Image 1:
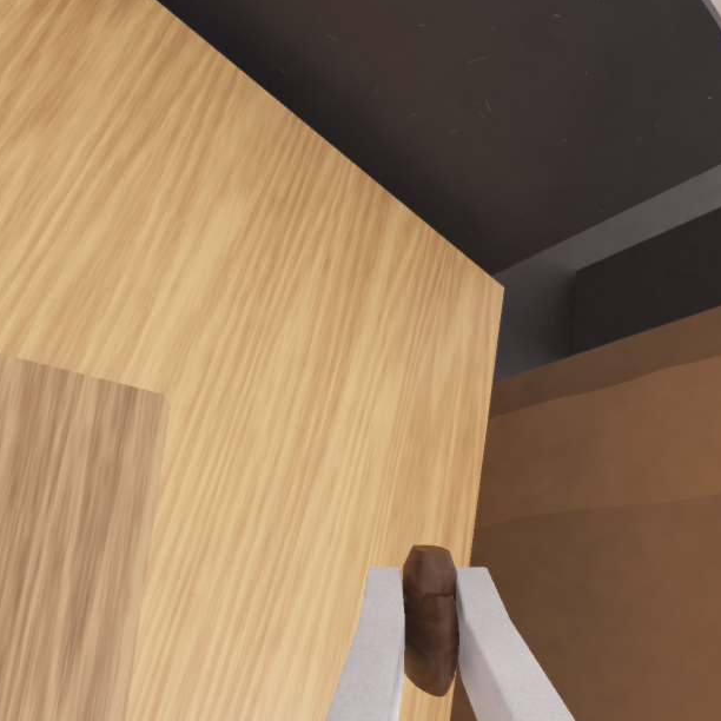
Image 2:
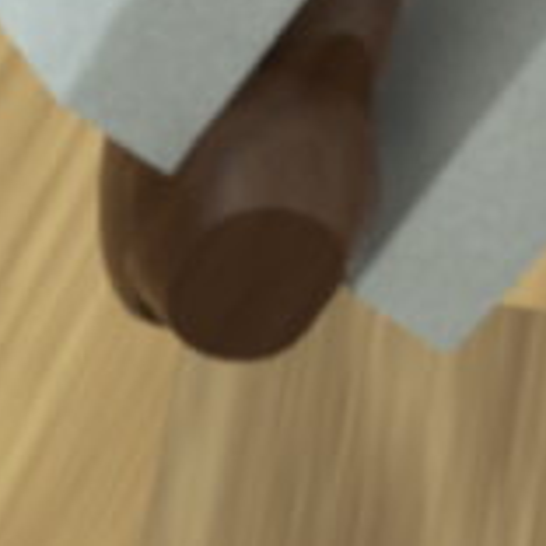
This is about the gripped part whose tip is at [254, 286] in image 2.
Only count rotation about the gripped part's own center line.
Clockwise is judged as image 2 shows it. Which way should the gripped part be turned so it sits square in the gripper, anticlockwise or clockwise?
Clockwise

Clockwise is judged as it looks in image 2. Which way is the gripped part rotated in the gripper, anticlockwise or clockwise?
Anticlockwise
